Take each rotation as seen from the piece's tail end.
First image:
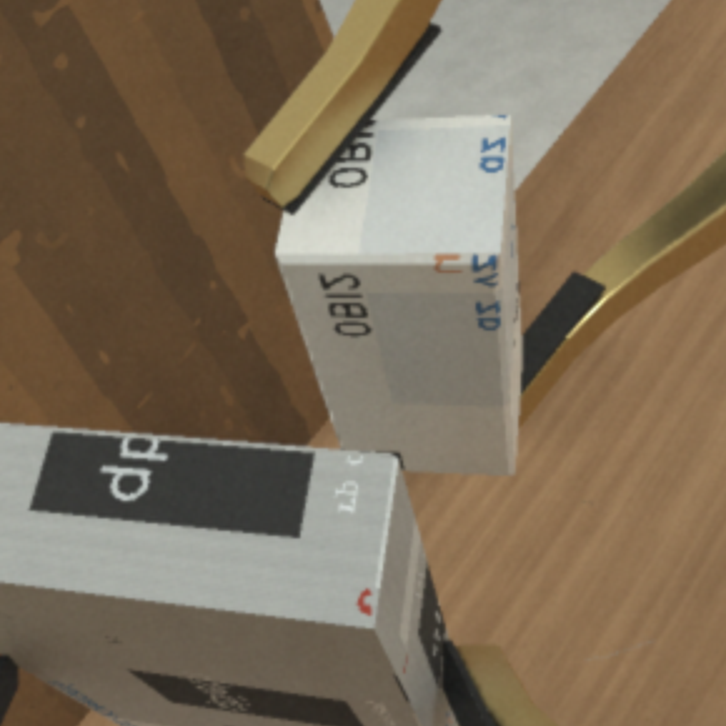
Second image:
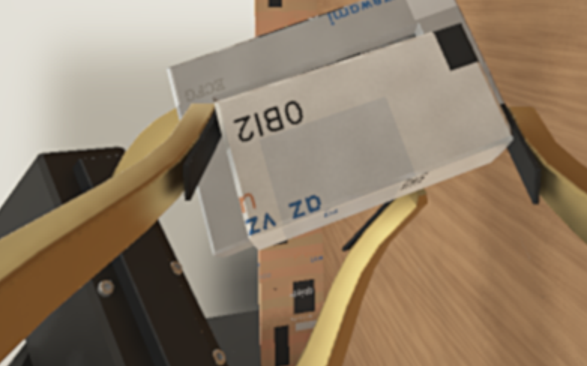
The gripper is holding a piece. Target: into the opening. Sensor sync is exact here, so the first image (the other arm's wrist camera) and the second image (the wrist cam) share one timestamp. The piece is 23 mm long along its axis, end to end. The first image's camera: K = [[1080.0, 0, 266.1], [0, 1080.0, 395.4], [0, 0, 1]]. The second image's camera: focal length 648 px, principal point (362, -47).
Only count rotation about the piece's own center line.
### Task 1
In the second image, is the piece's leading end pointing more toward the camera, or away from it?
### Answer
Away
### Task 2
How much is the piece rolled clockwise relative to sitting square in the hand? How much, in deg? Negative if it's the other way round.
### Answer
-21
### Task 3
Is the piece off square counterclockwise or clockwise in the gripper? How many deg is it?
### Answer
Counterclockwise, 21°
